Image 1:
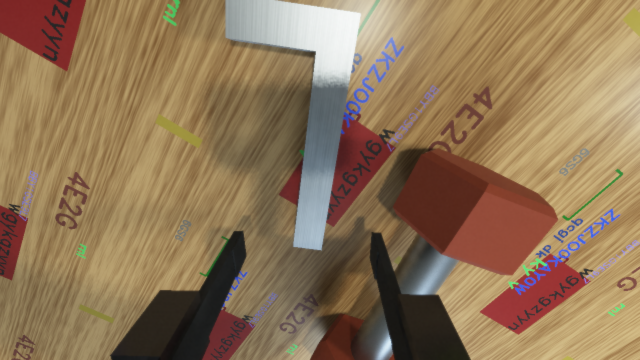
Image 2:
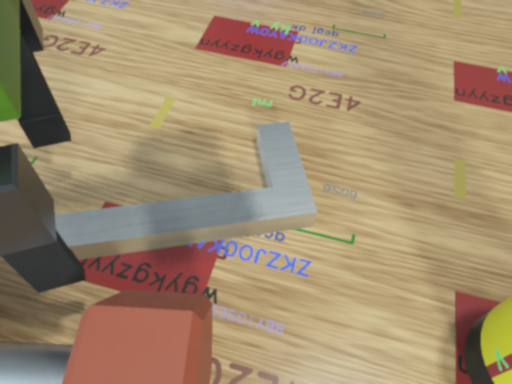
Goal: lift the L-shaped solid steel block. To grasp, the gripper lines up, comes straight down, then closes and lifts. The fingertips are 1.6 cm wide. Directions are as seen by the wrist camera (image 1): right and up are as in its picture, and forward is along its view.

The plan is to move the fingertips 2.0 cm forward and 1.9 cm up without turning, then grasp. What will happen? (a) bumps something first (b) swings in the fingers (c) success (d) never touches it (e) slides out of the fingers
c

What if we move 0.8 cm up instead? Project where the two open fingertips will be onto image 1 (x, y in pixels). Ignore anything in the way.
[245, 229] and [370, 230]

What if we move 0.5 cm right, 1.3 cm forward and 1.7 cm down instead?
[259, 267] and [374, 269]
